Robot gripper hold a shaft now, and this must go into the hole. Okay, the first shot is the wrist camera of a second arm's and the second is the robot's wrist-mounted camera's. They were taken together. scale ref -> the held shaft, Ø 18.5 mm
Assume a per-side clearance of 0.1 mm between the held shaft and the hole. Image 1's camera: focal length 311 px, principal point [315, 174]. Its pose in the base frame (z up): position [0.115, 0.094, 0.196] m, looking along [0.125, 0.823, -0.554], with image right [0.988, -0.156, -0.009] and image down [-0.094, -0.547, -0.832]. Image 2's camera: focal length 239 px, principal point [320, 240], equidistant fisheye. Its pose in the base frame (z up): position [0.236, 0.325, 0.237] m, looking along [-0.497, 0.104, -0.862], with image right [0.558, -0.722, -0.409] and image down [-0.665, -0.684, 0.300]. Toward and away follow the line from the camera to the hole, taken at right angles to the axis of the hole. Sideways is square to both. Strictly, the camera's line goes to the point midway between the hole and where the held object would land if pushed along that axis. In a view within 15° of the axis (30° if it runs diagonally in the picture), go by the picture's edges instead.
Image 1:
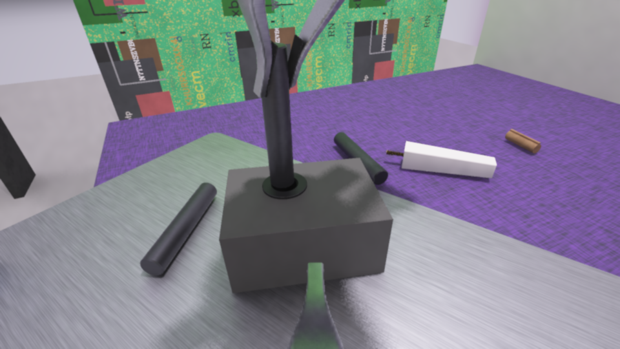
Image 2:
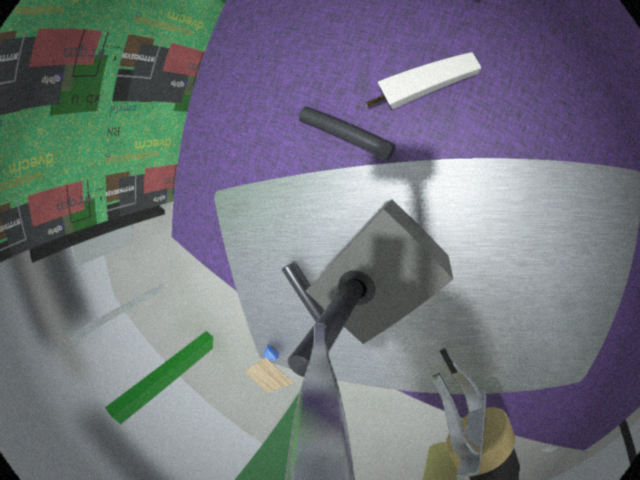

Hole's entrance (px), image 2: [356, 288]
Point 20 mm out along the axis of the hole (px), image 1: [283, 161]
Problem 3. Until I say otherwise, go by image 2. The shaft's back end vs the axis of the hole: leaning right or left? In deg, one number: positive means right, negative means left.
0
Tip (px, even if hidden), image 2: [353, 288]
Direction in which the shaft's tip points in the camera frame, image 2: [0.41, -0.30, 0.86]
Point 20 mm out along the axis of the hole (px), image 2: [349, 300]
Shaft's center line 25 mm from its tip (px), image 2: [344, 302]
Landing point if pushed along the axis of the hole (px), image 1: [282, 182]
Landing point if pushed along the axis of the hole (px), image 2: [353, 288]
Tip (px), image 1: [282, 181]
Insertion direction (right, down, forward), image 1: [0.01, 0.83, 0.55]
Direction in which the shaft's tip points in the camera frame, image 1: [0.01, 0.83, 0.55]
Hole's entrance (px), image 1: [284, 183]
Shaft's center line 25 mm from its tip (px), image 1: [280, 154]
